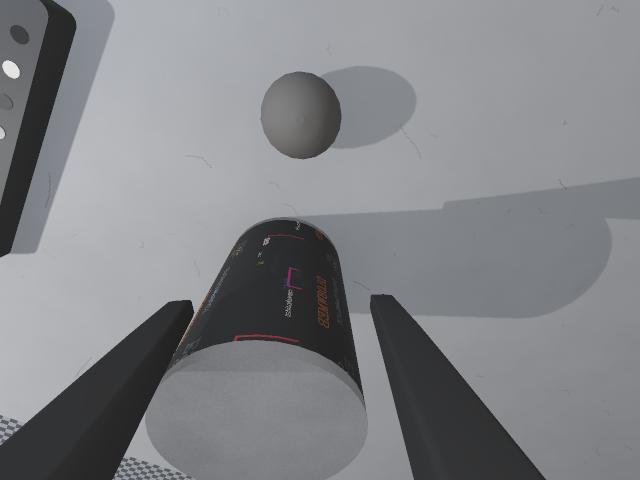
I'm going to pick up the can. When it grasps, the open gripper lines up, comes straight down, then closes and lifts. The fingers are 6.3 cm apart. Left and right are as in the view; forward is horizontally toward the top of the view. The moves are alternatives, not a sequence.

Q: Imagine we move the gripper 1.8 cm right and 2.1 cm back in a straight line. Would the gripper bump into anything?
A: Yes

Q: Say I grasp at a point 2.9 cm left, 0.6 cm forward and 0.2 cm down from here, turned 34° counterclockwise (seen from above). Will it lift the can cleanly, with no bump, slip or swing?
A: No.

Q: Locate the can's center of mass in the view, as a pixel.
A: (276, 322)
